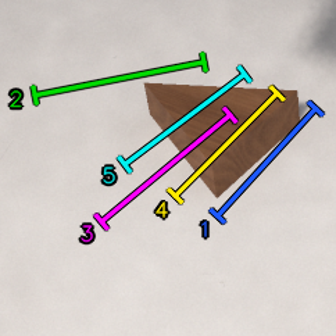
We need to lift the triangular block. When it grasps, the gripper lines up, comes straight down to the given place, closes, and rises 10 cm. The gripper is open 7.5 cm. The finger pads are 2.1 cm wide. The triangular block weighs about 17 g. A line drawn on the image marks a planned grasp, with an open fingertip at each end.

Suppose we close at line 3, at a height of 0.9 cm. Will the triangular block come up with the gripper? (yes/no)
no
